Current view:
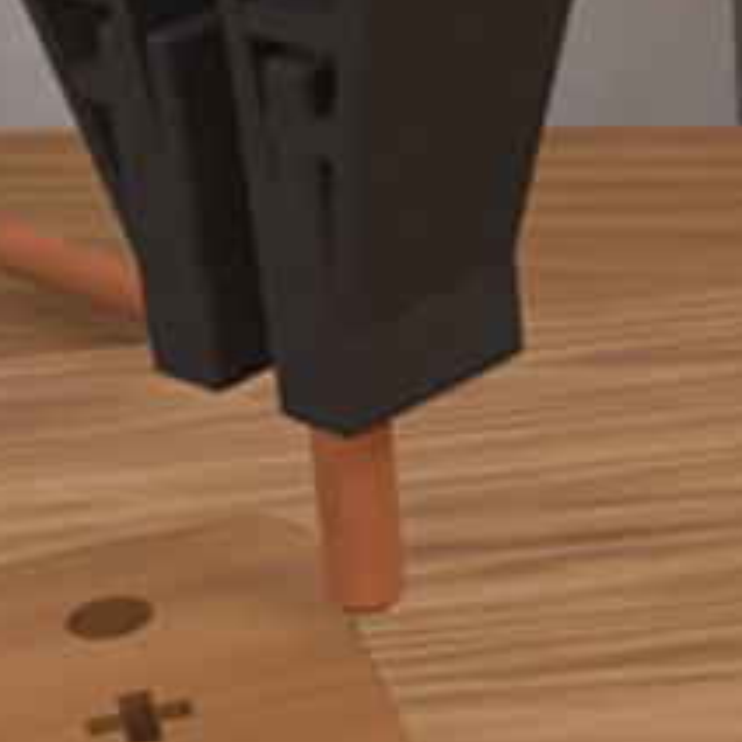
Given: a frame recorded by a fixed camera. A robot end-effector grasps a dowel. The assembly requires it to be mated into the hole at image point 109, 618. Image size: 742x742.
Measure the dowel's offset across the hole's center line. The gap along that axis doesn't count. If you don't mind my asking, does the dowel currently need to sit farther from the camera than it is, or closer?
farther
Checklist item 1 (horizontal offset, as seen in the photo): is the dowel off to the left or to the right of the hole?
Right
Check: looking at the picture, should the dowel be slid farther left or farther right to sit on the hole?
Farther left
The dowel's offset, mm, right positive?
19.2 mm
